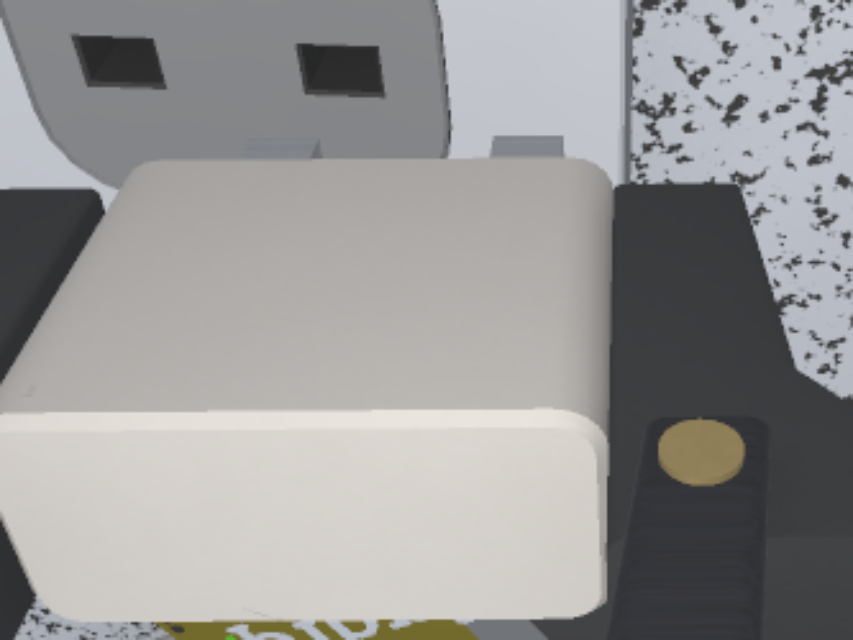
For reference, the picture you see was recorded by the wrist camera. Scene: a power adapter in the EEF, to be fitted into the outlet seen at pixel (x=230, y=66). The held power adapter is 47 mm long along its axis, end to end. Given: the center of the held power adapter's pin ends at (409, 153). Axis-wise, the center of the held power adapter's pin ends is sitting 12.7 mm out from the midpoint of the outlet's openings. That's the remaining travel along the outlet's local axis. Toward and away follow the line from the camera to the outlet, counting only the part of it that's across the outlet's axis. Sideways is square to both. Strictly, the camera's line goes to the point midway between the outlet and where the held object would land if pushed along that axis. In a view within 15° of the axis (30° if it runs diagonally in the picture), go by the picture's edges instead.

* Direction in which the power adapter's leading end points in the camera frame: [0.00, -0.60, 0.80]
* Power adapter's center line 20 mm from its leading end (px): (373, 281)

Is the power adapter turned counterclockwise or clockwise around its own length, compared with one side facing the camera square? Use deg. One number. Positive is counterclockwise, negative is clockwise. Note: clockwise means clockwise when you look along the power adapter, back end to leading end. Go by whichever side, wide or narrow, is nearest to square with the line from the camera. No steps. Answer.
+20
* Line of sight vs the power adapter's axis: 31 deg
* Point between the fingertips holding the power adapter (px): (370, 278)
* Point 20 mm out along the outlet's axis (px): (165, 188)

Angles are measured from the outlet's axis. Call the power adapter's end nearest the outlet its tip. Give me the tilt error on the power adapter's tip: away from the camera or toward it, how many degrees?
Away from the camera, 6°

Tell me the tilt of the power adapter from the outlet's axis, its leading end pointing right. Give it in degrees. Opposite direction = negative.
0
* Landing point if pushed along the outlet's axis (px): (432, 78)

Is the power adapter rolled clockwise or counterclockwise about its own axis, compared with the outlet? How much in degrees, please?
1 deg counterclockwise
